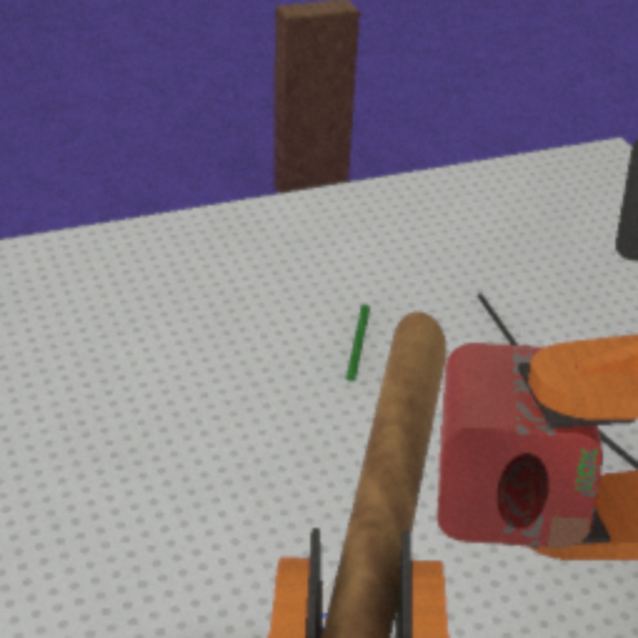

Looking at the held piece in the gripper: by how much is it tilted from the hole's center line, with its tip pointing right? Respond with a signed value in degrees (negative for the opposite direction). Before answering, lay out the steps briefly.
Tip at (419, 347)
50 mm back along its center line: (359, 623)
If it were straight, that would be at (402, 543)
The difference has a component of 51.8 px left
At about 7.92 px/mm, that's 51.8 / 7.92 = 6.5 mm
Its tail end leans asin(6.5 / 50) = 7° that way, so its tip points right
Answer: 7

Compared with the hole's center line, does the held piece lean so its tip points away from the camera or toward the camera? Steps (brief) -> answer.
If it were straight, the held piece would be seen about 28° from end-on
It's seen about 47° from end-on
Its tail end leans 47 - 28 = 19° away from the camera, so its tip points toward the camera
Answer: toward

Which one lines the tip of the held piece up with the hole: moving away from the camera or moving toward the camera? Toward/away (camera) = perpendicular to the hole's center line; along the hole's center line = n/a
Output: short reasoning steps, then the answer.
Tip at (419, 347), hole at (522, 491)
Gap along the axis ≈ 9.4 mm
Pushed straight in, it lands at (422, 320)
Its miss has a component of 172.3 px toward the camera
Scale that way ≈ 4.93 px/mm
Offset = 172.3 / 4.93 = 34.9 mm
Answer: away

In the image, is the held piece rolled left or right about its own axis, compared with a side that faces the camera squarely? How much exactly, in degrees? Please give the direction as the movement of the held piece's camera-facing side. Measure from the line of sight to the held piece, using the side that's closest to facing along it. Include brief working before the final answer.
Across its tip, its midline runs from (395, 344) to (444, 350)
Square to the camera, that would run from (395, 341) to (444, 352)
So it's rolled about 7° left
Answer: left, 7°

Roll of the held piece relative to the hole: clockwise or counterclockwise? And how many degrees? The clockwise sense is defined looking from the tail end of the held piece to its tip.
0°

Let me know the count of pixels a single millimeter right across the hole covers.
5.5

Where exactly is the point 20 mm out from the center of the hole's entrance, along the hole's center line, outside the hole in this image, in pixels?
(527, 561)

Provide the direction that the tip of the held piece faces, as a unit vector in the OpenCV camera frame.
[0.19, -0.81, 0.55]
